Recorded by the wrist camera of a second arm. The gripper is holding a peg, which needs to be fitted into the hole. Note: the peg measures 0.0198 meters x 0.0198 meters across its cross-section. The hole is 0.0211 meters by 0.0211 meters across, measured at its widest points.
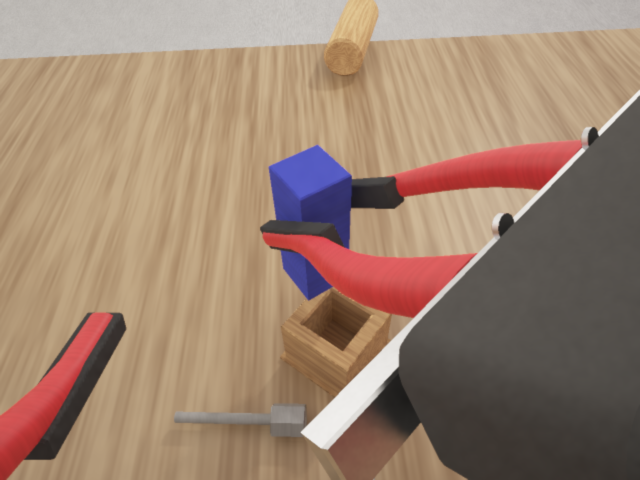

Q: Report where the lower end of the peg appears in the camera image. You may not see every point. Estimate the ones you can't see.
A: [315, 274]
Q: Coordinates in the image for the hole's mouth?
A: [337, 318]
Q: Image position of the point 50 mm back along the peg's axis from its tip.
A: [310, 186]
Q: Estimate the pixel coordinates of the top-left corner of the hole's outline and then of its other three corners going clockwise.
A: [331, 290], [371, 314], [342, 350], [302, 323]
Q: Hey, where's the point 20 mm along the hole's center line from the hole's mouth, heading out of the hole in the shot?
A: [337, 292]
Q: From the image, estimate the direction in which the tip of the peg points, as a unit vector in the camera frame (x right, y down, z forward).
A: [0.03, 0.65, 0.76]
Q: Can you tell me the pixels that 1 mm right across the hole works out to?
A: 2.3
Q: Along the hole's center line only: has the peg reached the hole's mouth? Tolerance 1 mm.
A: No
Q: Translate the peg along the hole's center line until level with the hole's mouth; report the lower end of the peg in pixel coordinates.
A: [316, 293]
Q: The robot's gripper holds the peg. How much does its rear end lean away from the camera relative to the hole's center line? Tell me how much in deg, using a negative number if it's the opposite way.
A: 0
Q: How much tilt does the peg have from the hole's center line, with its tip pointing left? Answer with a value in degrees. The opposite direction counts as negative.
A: 0
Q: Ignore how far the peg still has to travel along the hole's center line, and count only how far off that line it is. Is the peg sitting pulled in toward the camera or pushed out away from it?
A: Pushed out away from the camera, 13 mm.
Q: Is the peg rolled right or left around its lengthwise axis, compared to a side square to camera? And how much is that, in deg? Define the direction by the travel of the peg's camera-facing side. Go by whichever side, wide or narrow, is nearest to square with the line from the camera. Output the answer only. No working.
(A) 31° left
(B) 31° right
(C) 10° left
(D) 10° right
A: B
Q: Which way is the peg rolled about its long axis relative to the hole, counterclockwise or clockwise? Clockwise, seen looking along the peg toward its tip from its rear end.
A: Clockwise
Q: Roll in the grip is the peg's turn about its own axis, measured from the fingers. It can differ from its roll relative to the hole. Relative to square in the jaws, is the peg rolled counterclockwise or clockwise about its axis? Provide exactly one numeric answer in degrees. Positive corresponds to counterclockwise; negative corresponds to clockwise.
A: -11
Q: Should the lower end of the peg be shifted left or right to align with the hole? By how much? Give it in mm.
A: Right, 9 mm
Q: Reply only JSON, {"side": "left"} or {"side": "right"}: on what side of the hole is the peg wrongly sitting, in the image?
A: {"side": "left"}
